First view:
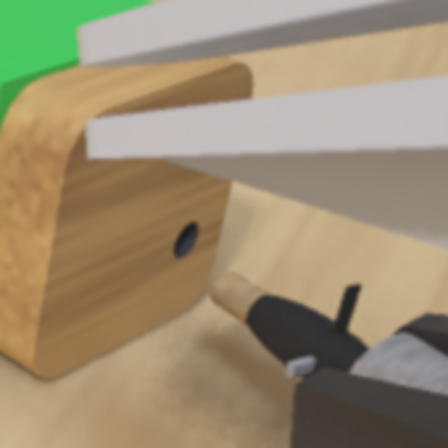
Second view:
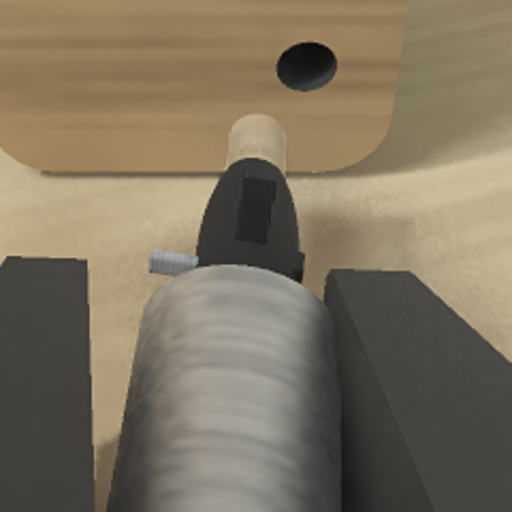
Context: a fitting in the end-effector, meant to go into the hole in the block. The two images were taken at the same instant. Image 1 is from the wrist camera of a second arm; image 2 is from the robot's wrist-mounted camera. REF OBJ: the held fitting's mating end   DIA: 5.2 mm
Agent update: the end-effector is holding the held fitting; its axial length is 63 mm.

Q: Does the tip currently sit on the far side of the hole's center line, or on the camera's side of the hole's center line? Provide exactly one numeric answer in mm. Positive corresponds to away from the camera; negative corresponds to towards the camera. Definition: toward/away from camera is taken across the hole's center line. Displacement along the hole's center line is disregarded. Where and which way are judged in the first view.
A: -4.8
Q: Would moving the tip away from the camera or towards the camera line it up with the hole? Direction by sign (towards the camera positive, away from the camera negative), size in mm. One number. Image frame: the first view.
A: -4.8
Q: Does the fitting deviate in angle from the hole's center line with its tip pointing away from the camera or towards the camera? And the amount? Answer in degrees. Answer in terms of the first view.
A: 8° away
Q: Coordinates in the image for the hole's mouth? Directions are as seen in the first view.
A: x=186, y=240
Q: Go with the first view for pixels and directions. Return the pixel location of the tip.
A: x=223, y=287
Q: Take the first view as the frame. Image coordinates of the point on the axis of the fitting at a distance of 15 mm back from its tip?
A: x=313, y=346
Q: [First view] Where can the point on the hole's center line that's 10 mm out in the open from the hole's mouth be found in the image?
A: x=248, y=271
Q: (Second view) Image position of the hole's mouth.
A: x=306, y=66
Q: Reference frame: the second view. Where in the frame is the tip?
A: x=258, y=135
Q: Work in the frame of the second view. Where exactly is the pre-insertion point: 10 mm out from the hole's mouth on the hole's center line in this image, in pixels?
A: x=322, y=131
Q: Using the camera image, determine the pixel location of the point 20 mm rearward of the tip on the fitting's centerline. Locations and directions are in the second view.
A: x=243, y=296
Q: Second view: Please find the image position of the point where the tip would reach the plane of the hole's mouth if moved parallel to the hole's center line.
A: x=246, y=70
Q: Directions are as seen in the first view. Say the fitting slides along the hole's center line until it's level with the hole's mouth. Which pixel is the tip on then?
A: x=160, y=254
